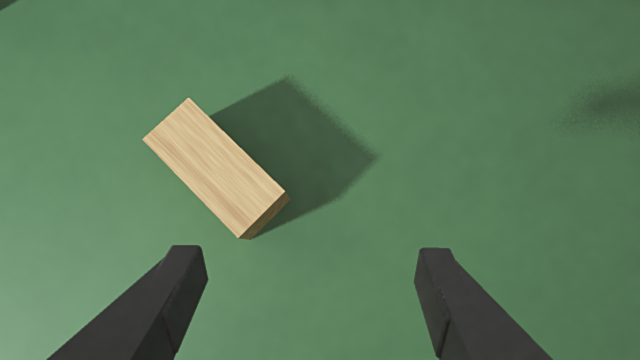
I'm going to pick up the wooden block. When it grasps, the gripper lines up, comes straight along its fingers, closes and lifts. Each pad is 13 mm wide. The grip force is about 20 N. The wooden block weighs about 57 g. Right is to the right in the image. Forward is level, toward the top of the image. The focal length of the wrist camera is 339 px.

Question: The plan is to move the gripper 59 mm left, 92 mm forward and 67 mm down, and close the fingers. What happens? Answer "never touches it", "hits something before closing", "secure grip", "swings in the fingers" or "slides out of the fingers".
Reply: never touches it

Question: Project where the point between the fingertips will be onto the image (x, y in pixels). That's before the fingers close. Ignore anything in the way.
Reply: (214, 94)

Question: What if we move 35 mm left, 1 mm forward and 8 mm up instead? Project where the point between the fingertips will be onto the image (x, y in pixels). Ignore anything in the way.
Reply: (192, 263)

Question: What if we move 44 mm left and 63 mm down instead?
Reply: (229, 259)

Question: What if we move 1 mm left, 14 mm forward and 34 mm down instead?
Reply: (311, 227)

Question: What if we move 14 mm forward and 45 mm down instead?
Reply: (314, 229)
